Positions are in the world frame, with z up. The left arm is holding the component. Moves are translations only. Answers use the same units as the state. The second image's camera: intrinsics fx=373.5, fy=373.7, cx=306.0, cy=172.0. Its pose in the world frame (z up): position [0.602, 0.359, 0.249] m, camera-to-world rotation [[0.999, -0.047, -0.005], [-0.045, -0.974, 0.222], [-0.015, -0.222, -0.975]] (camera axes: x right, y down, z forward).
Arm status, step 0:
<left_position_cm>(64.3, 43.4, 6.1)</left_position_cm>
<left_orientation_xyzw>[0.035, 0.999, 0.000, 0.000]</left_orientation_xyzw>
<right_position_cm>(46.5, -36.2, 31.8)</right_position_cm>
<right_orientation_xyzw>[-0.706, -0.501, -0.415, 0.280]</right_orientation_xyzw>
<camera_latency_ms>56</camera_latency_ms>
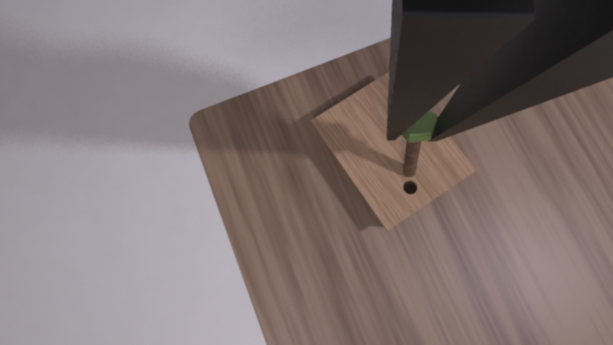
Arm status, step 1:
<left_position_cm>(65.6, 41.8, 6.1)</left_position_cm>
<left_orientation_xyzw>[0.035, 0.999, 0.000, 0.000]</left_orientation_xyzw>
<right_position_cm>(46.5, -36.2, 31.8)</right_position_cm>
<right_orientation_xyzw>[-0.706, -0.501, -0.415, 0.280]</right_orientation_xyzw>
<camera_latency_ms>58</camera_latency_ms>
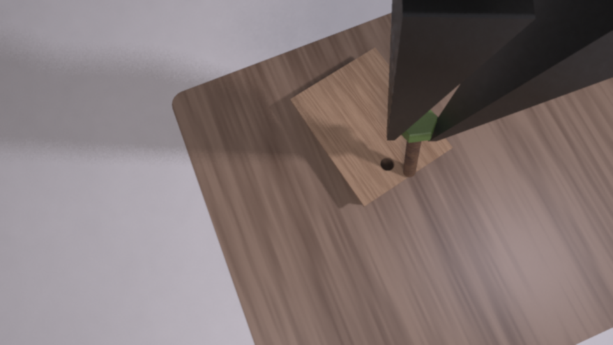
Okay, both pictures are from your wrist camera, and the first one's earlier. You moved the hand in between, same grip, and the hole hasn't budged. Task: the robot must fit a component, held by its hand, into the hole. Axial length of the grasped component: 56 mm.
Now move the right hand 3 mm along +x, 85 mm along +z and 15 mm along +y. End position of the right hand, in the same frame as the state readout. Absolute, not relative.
(46.8, -34.7, 40.3)
